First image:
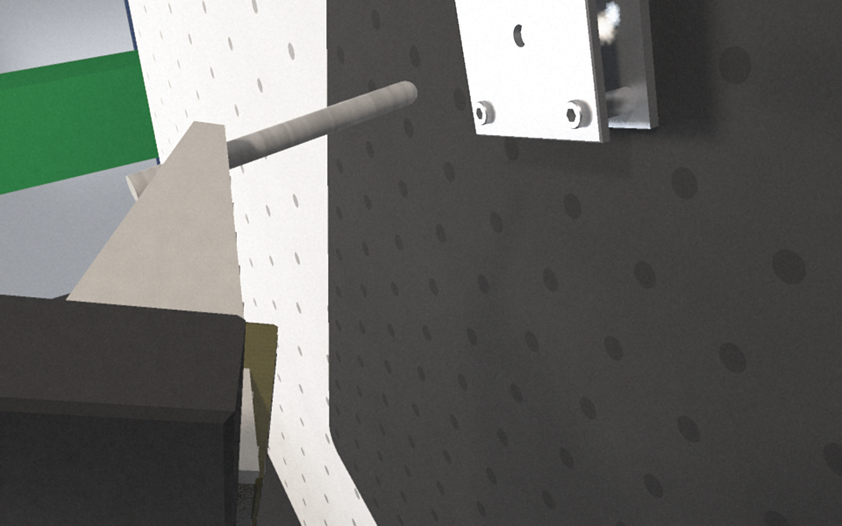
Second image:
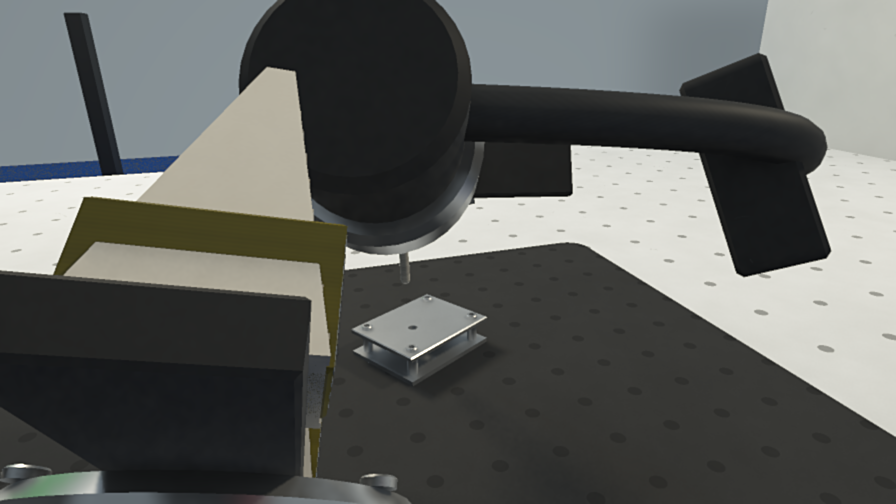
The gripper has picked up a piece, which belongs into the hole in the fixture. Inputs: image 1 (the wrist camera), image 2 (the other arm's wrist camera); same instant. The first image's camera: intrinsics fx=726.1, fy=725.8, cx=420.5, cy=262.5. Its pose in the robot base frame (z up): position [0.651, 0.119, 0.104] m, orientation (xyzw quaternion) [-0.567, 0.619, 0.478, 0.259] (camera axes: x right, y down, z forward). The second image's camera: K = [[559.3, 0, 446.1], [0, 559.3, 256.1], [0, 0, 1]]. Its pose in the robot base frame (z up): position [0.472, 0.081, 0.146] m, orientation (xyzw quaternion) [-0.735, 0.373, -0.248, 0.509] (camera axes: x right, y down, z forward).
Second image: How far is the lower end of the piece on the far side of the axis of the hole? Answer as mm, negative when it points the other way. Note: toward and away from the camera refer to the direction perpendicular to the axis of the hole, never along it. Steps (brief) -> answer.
The second image: tip at [405, 283], hole at [412, 327]
The first image: tip at [414, 90], hole at [519, 35]
Let g be the gap along the axis, d the offset away from the second image's camera, and s the offset to the right in the second image
s ≈ -2.5 mm
In the second image it looks 20.8 mm out along the axis: 0.88 g + 0.47 d = 20.8
In the first image it looks 5.5 mm across the axis (down is positive): -0.71 d - 0.7 s = 5.5
Solving: g = 26.5 mm, d = -5.3 mm
So: -5.3
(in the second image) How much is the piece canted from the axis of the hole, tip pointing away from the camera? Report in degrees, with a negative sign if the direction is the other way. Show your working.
If it were straight, the piece would be seen about 66° from end-on
It's seen about 60° from end-on
Its back end leans 66 - 60 = 6° nearer to the camera, so its tip points further from the camera
So: 6
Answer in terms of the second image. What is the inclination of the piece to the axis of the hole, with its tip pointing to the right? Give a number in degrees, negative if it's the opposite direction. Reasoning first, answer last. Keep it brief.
Tip at [405, 283]
10 mm back along its center line: [404, 264]
If it were straight, that would be at [404, 263]
The difference has a component of 0.3 px to the left
At about 2.17 px/mm, that's 0.3 / 2.17 = 0.1 mm
Its back end leans asin(0.1 / 10) = 1° that way, so its tip points to the right
So: 1
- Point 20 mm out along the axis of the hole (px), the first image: [433, 54]
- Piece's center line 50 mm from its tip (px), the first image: [150, 182]
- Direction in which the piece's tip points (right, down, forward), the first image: [0.81, -0.39, 0.44]
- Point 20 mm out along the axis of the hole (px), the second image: [411, 290]
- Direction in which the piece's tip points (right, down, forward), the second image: [0.02, 0.89, 0.46]
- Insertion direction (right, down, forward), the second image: [0.01, 0.93, 0.36]
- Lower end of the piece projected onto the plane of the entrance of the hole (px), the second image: [407, 333]
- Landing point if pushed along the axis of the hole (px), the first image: [529, 63]
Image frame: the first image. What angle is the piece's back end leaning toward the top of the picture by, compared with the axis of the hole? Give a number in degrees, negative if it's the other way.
-5
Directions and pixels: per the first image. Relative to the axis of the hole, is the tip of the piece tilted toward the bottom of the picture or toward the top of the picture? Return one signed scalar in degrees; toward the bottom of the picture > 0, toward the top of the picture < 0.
-5
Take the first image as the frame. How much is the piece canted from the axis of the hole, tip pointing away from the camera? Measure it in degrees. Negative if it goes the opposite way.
4
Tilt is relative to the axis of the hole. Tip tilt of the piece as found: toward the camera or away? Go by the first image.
As found, the tip is tilted 4° away from the camera.
